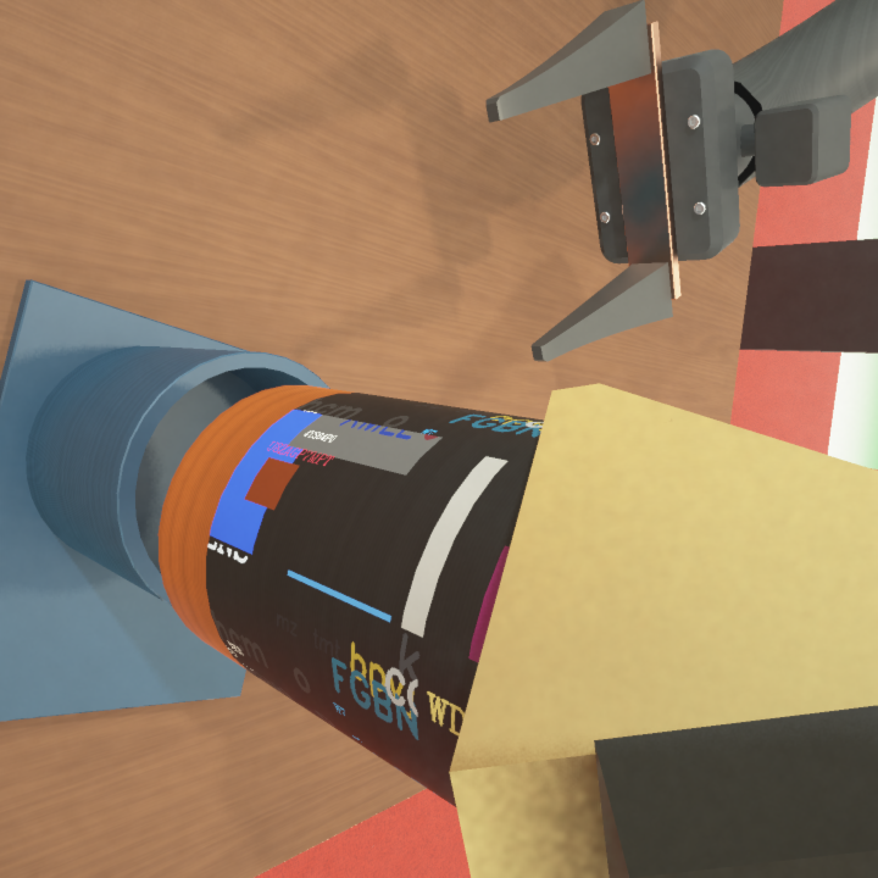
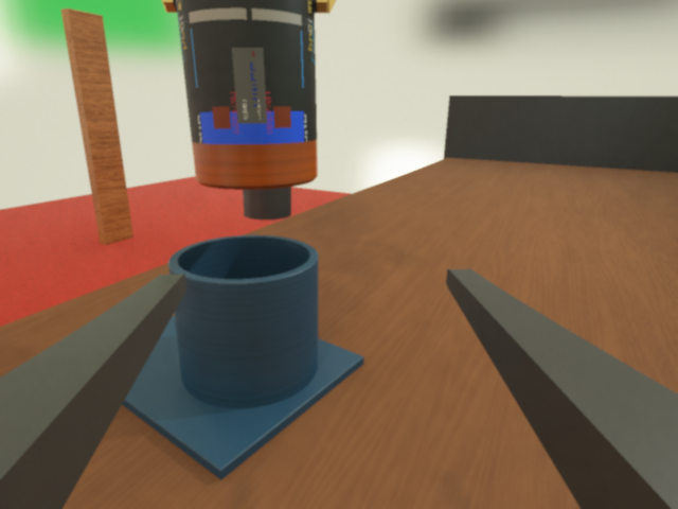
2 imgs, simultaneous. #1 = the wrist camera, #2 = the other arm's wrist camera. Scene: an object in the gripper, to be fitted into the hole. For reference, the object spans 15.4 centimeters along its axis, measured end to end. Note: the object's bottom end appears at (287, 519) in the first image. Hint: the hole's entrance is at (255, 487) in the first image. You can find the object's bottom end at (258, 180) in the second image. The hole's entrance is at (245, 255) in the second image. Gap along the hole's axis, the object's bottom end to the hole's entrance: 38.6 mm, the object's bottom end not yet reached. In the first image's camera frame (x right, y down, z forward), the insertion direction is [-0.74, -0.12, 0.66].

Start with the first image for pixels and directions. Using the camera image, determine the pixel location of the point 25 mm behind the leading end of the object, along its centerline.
(354, 544)
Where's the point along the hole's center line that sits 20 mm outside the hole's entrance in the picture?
(295, 498)
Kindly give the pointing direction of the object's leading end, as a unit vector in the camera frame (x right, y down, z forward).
[-0.74, -0.14, 0.66]
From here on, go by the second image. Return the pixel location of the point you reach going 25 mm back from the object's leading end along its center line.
(255, 132)
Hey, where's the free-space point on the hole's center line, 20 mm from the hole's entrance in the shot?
(243, 219)
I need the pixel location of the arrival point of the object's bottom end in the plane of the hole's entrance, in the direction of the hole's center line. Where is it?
(261, 247)
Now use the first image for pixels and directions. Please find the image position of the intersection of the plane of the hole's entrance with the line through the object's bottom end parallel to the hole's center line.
(206, 493)
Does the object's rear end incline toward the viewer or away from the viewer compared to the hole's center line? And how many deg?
0.7° away
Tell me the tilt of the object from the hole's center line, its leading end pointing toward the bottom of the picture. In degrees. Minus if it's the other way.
-1.4
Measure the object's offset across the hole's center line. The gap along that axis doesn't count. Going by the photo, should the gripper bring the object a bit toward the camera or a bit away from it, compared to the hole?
A bit away from the camera, 14.5 mm.
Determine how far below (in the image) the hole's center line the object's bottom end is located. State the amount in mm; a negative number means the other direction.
5.7
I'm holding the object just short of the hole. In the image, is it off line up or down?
down
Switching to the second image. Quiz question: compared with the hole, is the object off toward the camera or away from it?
Away from it
